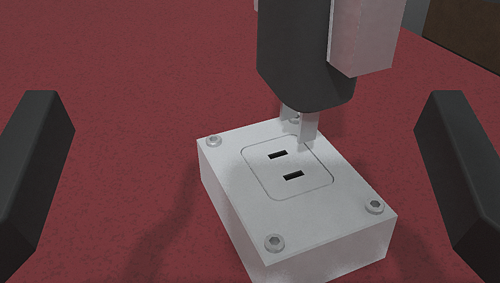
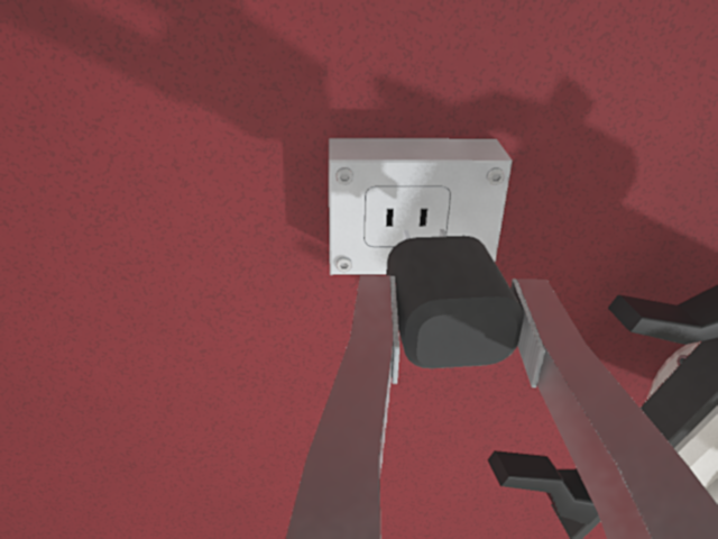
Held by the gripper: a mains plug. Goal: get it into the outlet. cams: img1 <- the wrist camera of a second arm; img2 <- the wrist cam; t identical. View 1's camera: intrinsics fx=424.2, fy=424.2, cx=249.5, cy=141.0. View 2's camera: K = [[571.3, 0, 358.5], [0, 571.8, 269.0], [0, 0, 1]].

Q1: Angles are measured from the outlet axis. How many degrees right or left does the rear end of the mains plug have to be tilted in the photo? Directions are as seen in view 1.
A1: 2.0° left.
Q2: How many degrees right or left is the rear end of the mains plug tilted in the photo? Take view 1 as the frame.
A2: 2.0° right.
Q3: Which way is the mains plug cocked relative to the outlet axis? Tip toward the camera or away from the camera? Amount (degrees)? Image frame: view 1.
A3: Away, 3.3°
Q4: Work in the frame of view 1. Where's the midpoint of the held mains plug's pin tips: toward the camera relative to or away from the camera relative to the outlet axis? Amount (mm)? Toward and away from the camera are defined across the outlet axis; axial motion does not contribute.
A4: Toward, 2.3 mm
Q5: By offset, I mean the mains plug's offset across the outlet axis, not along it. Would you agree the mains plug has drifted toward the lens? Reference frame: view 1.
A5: Yes
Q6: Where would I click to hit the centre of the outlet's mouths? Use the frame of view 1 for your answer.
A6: (285, 164)
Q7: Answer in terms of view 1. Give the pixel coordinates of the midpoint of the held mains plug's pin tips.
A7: (296, 129)
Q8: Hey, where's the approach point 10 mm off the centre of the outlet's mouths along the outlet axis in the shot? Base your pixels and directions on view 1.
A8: (286, 143)
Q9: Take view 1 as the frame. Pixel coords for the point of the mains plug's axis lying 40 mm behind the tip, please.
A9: (310, 20)
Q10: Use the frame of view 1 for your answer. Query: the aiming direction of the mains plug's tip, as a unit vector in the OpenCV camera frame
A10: [-0.02, 0.74, 0.67]
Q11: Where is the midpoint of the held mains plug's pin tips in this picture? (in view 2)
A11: (423, 237)
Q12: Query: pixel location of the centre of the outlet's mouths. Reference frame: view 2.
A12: (406, 217)
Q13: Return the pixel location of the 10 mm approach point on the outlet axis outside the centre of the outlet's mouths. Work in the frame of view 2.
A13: (409, 230)
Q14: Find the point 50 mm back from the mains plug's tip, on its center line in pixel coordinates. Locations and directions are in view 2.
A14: (459, 324)
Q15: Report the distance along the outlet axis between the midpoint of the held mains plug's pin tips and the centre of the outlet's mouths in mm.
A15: 18.3 mm
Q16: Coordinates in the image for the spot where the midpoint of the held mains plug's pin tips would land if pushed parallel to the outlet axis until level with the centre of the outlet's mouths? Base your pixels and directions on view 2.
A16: (416, 213)
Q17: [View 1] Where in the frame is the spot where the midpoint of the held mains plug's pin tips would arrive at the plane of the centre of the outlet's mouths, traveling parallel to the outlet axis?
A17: (294, 169)
